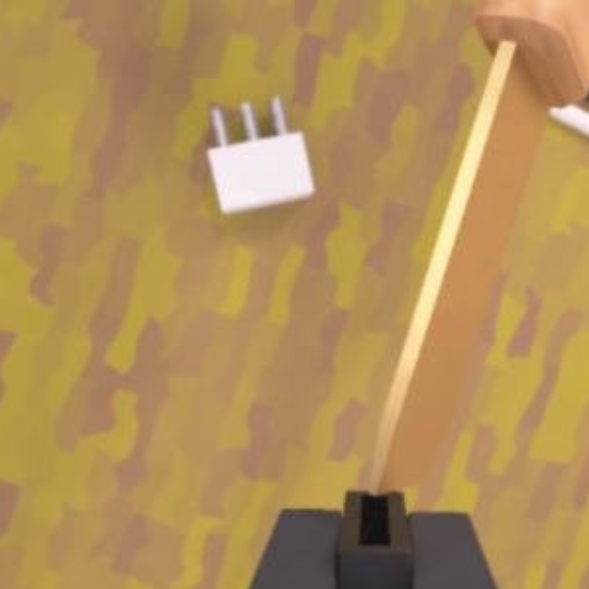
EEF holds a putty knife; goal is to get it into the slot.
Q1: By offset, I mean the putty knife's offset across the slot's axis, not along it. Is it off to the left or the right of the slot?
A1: right
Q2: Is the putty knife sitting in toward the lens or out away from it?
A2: in
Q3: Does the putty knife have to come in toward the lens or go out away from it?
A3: out
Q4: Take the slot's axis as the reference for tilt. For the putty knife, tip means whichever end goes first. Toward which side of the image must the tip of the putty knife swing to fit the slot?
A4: Right
